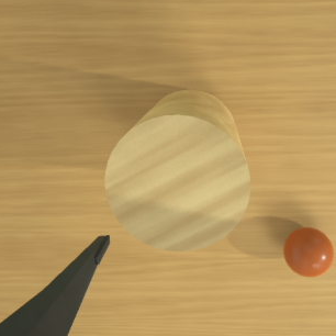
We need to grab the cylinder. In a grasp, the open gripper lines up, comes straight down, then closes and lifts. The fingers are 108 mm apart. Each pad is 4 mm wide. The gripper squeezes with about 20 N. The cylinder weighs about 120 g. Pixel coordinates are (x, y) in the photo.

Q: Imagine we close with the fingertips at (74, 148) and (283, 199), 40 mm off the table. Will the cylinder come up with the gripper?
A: Yes
